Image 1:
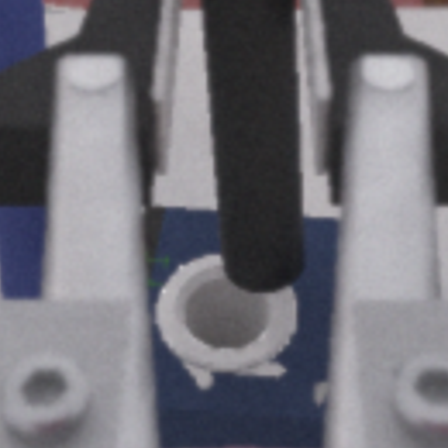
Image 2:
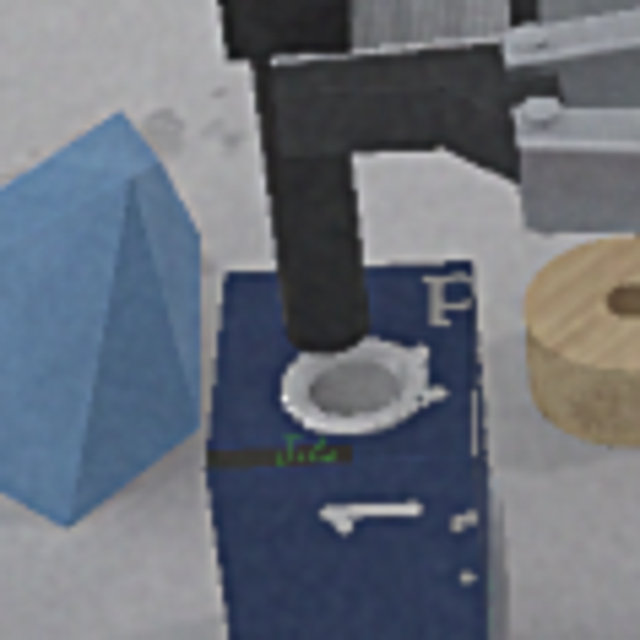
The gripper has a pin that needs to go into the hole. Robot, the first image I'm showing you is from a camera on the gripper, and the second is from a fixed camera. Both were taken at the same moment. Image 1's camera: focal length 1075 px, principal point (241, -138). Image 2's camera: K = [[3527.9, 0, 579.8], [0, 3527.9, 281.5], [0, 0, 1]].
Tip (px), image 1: (263, 259)
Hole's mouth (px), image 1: (227, 305)
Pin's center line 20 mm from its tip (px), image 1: (256, 144)
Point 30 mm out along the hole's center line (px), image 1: (225, 131)
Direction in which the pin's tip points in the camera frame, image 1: [0.05, 0.89, 0.45]
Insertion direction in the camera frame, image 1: [0.00, 0.89, 0.45]
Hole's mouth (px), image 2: (353, 381)
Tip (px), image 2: (327, 326)
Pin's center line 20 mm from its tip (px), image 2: (313, 207)
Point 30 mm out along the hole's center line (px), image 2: (333, 194)
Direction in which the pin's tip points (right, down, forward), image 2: [0.04, 0.76, 0.65]
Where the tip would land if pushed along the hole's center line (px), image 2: (331, 360)
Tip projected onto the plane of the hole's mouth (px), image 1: (263, 290)
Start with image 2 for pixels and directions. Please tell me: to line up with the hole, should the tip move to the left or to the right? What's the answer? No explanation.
Right
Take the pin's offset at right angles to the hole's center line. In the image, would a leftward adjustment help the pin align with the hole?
No
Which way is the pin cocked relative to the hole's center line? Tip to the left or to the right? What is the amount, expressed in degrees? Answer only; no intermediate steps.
0 deg
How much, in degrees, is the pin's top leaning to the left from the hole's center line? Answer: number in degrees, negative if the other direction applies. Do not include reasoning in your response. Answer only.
0
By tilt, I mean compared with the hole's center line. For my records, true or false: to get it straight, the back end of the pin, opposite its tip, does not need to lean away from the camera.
False
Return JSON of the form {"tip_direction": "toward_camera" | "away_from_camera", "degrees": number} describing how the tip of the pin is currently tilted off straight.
{"tip_direction": "away_from_camera", "degrees": 3}
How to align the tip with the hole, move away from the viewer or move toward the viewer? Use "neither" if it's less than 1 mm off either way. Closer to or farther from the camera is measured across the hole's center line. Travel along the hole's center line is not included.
Toward
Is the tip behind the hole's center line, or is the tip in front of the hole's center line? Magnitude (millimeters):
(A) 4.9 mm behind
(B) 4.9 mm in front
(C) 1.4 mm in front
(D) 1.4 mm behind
A
